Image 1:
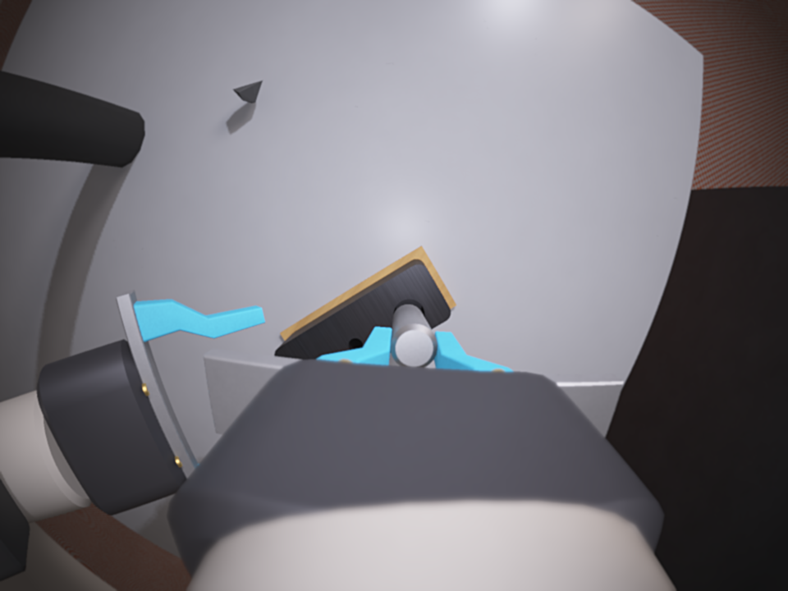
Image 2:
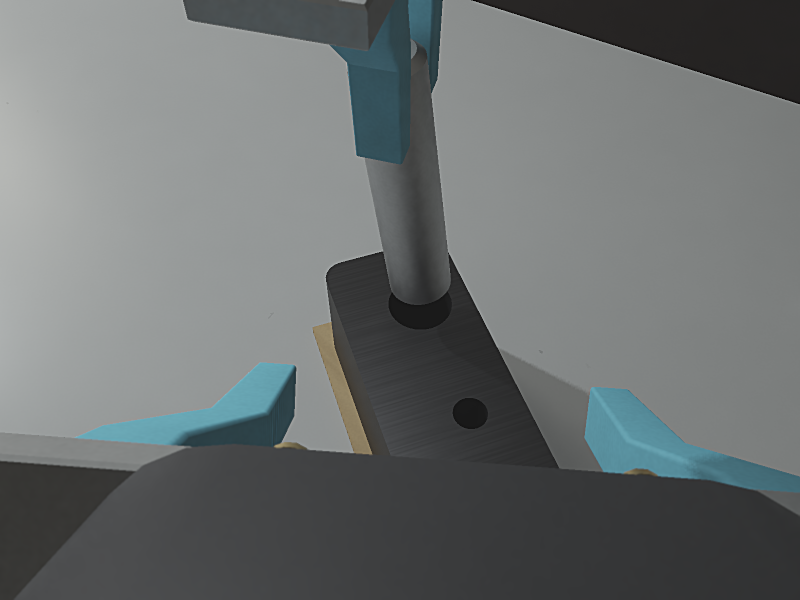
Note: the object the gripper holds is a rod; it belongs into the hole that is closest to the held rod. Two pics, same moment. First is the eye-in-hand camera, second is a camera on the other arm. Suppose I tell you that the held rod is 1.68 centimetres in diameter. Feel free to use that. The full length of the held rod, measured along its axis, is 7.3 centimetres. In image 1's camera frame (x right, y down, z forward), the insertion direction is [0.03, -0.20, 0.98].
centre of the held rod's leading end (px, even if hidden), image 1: (407, 319)
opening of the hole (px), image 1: (409, 314)
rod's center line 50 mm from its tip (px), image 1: (411, 336)
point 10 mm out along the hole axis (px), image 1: (409, 319)
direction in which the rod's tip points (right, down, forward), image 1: [0.01, -0.07, 1.00]
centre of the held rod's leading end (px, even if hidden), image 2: (421, 285)
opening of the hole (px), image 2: (420, 303)
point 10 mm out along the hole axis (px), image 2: (420, 281)
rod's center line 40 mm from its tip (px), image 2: (404, 174)
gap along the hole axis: 9.3 mm
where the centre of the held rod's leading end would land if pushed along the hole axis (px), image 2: (420, 306)
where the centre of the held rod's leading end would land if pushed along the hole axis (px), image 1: (407, 314)
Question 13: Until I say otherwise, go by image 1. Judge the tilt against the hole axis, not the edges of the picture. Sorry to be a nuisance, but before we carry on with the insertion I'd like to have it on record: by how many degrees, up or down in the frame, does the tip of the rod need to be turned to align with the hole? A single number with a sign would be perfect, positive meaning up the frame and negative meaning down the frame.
+7°
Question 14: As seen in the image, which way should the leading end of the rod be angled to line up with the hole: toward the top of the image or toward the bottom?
top
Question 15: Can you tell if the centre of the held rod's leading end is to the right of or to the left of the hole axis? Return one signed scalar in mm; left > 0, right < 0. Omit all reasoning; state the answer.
0.8
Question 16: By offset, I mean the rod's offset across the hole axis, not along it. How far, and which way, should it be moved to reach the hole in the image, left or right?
0.8 mm right
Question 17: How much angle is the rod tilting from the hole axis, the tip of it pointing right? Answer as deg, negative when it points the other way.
-1
